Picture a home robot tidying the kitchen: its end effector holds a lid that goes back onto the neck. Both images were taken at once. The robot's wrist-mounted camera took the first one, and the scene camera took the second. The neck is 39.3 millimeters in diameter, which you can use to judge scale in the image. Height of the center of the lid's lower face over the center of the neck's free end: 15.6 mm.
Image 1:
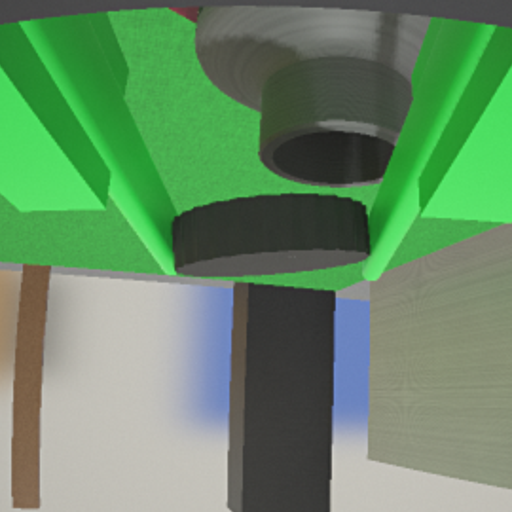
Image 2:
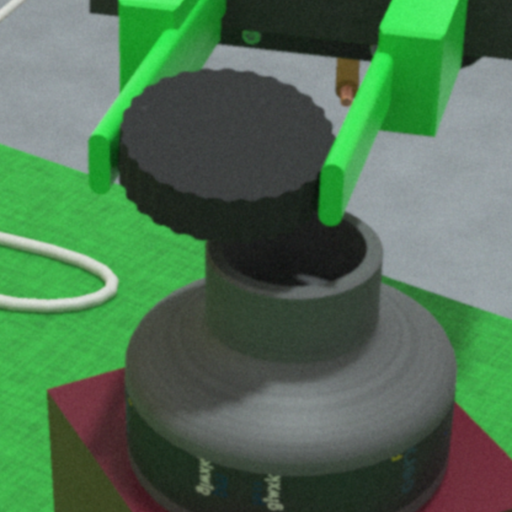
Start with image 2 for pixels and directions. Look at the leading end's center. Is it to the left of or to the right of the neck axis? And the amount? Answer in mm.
left, 16 mm

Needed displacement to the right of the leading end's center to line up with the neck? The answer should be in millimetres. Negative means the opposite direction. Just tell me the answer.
+16

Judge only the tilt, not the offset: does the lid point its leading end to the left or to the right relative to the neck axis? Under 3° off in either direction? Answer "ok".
left

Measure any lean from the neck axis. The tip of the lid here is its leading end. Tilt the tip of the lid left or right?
Right

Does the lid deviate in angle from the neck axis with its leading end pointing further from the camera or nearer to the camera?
further

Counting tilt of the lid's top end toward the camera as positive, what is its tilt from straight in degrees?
8°

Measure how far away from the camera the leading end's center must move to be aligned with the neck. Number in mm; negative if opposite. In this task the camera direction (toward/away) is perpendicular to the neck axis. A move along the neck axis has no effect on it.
-4

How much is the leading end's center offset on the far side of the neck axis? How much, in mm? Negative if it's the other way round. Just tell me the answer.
+4

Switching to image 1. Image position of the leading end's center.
[269, 216]

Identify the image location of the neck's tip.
[337, 160]

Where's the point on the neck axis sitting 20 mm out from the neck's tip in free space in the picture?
[337, 237]

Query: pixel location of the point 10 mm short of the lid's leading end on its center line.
[272, 258]

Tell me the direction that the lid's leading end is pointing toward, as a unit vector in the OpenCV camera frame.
[-0.08, -1.00, 0.01]

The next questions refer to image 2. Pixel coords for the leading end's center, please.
[223, 174]

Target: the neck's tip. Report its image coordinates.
[293, 245]

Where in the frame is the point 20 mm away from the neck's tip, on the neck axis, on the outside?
[296, 167]

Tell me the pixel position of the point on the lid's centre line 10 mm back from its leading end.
[227, 137]

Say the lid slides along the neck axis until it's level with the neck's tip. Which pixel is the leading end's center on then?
[223, 234]

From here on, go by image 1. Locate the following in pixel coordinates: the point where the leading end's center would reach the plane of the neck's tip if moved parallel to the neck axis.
[271, 157]

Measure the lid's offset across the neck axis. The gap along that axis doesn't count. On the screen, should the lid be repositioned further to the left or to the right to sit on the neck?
It should be repositioned further to the right.

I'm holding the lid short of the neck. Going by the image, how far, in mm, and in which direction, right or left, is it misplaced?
16 mm, left
